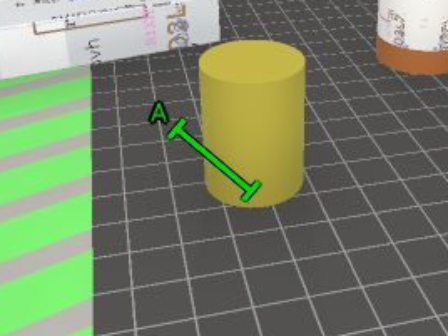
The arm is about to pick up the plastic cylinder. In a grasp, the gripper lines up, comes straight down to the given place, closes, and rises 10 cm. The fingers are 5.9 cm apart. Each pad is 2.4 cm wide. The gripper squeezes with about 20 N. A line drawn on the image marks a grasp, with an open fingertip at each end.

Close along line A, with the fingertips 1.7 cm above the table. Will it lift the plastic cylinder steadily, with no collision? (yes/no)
yes
